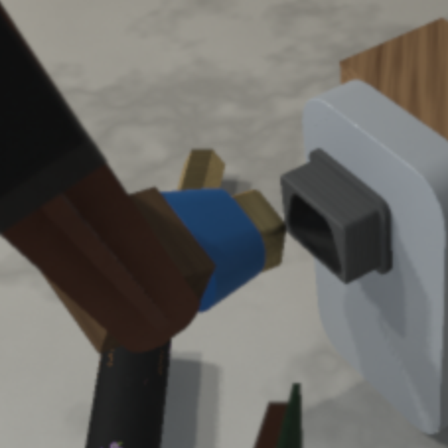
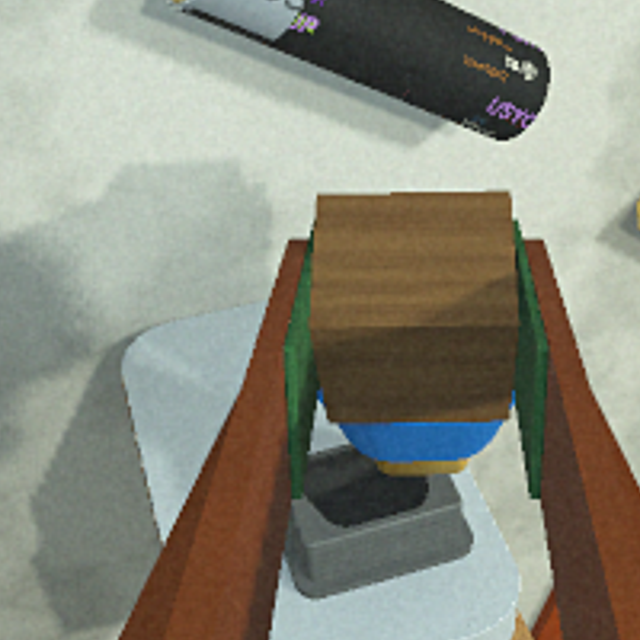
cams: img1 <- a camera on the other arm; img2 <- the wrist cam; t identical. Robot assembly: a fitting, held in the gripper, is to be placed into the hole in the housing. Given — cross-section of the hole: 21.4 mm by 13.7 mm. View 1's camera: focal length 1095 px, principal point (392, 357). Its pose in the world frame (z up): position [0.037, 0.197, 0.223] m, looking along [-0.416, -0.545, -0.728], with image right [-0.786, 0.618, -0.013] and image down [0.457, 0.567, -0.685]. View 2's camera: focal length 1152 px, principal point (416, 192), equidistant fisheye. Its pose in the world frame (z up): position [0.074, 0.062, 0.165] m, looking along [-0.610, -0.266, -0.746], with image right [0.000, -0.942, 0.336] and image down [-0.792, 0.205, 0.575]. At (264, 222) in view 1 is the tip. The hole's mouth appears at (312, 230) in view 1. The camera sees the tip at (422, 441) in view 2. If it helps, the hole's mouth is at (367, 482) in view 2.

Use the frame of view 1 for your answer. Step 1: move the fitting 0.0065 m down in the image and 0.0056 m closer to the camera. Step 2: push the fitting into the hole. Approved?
Not yet. Swing the fitting's back end 5° down in the image and 14° farther from the camera, pivoting on its tip. Roll it 20° counterclockwise, as seen from its back end. Then make that move, and push it straight in.
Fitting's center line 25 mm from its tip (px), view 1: (176, 252)
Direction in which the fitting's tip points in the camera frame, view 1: [0.69, -0.34, 0.63]
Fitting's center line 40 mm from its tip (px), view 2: (415, 301)
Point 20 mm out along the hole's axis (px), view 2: (363, 395)
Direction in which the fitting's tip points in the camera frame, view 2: [0.02, 0.61, 0.79]
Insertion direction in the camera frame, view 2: [0.00, 0.79, 0.61]
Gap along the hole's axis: 0.0074 m
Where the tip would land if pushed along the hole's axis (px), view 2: (421, 472)
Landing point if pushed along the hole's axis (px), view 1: (291, 209)
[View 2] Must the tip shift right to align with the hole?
No
